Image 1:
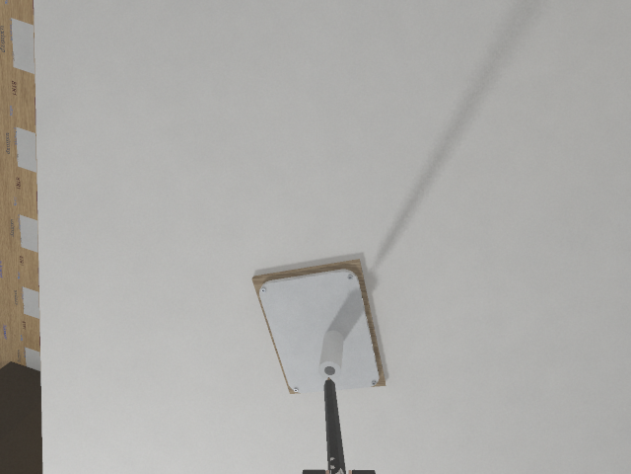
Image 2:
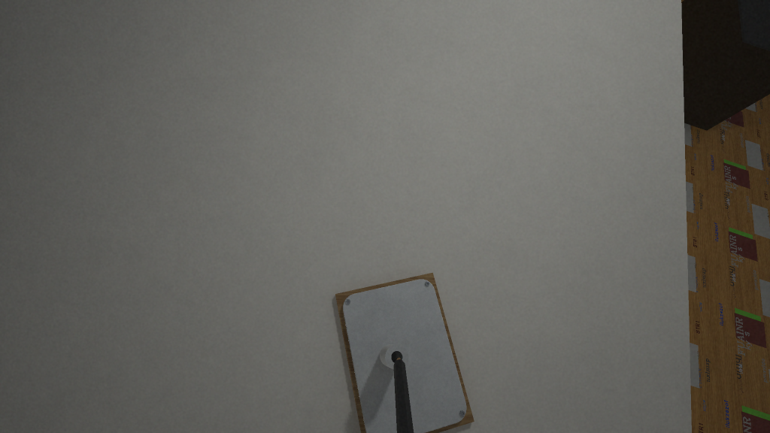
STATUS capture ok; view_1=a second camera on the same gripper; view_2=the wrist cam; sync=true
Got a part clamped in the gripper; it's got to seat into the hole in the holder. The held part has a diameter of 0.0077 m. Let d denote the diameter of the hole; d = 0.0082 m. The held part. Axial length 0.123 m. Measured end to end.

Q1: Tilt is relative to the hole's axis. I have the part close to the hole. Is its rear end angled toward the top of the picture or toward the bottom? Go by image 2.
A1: Bottom
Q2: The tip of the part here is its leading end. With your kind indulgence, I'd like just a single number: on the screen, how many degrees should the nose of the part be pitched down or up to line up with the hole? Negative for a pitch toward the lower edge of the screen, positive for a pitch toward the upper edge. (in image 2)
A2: -20.5°
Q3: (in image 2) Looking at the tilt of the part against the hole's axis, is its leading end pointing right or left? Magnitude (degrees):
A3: right, 6.6°
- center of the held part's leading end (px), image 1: (328, 377)
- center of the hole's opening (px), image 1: (329, 370)
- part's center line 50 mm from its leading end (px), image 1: (332, 415)
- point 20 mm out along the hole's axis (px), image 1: (327, 392)
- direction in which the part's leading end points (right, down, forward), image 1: [0.00, -0.01, 1.00]
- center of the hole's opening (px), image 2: (396, 357)
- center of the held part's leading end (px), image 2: (398, 357)
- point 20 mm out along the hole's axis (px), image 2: (401, 358)
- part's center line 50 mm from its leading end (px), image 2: (402, 395)
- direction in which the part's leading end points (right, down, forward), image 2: [0.00, -0.01, 1.00]
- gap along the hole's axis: 6.7 mm
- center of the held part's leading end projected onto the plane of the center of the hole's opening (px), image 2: (397, 357)
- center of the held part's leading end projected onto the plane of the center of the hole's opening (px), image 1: (329, 370)
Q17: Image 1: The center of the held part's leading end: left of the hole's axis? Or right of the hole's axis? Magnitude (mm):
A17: left, 0.2 mm
